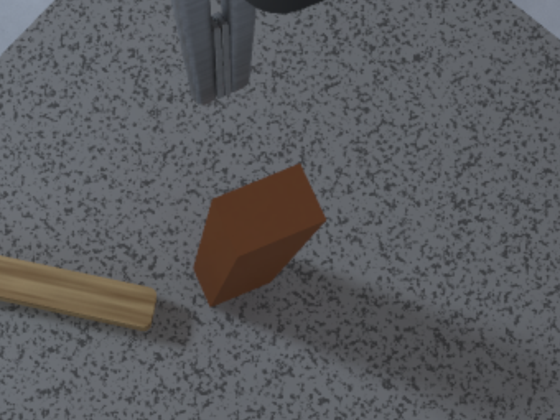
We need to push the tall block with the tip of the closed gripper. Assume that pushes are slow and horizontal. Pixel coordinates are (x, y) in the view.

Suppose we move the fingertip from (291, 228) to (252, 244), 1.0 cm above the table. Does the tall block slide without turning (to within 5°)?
No
